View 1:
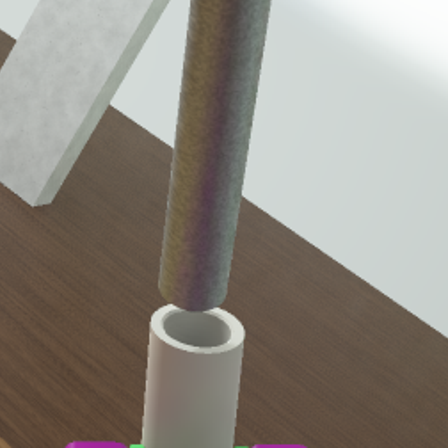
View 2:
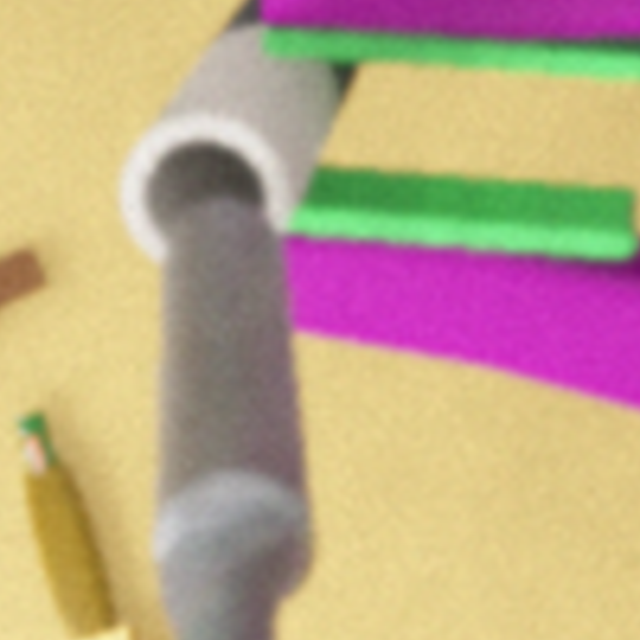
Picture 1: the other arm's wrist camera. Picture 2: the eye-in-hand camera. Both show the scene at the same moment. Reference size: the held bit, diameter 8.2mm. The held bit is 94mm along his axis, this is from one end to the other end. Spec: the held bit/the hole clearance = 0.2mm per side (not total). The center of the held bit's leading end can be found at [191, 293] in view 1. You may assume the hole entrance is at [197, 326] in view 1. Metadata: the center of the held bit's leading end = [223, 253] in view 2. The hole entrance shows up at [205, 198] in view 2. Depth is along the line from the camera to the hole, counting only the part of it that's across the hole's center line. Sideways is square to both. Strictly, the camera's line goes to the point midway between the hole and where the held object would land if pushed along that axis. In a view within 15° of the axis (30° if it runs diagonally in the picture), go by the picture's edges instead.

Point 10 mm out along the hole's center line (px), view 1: [203, 253]
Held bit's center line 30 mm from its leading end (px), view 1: [220, 73]
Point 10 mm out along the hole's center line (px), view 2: [176, 247]
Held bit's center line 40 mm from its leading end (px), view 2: [234, 532]
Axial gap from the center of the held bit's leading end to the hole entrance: 6 mm
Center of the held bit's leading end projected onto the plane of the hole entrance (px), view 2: [238, 224]
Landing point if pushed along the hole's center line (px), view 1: [187, 336]
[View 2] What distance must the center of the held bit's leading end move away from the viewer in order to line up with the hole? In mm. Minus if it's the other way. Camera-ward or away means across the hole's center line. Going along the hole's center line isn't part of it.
0
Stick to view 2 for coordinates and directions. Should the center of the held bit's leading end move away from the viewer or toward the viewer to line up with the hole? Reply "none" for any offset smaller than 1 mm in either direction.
none
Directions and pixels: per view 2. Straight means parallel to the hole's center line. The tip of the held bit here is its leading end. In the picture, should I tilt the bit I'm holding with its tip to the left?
No
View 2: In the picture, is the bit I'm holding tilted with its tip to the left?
Yes
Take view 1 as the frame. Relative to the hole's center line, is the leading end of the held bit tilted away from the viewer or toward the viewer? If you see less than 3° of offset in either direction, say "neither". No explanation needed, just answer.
Away
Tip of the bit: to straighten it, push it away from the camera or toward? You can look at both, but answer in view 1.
Toward
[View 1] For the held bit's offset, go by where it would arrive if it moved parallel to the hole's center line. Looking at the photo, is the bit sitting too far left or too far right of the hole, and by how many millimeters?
Too far left, 1 mm
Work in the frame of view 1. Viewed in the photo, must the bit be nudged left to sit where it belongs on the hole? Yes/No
No
